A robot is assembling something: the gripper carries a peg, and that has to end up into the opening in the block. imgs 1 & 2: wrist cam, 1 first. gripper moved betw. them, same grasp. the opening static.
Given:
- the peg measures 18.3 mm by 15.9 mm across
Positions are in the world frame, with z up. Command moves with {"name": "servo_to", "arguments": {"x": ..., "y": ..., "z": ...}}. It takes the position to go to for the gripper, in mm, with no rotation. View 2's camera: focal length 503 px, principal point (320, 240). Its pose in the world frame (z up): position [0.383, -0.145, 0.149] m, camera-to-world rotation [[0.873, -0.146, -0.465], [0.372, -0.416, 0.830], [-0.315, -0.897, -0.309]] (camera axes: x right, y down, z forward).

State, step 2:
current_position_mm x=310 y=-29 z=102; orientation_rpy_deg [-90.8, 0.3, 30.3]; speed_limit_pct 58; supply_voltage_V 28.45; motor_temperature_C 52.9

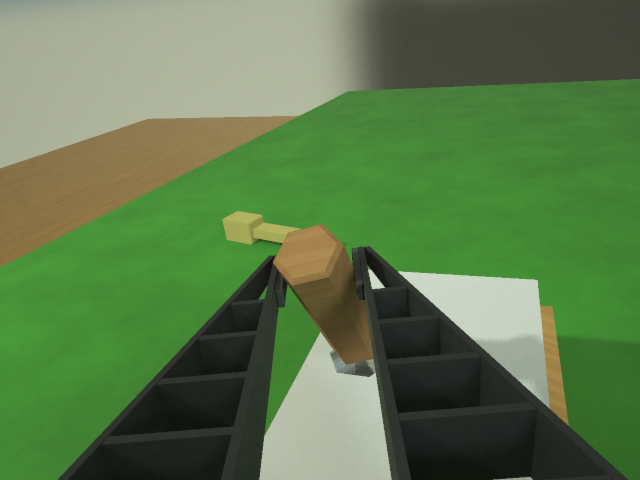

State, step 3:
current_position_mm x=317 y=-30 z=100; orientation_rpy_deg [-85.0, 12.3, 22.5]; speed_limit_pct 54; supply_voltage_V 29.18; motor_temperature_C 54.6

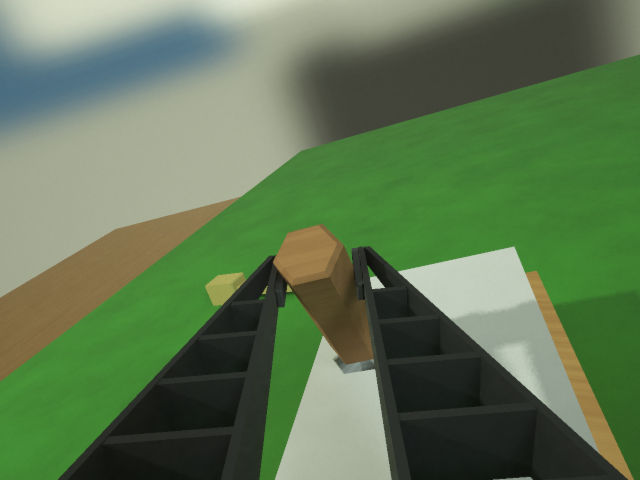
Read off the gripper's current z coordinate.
100 mm
